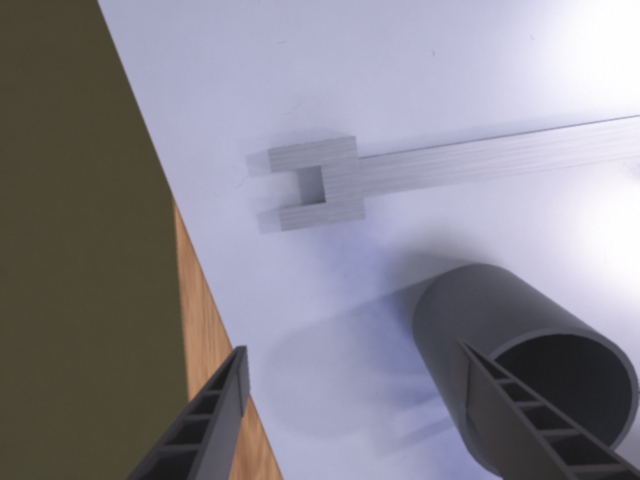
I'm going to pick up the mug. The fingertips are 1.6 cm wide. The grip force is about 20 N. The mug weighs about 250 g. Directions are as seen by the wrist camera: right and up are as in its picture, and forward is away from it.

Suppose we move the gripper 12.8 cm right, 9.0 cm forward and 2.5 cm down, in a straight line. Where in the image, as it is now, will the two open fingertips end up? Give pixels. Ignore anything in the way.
(513, 361) and (633, 357)

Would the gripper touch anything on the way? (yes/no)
yes
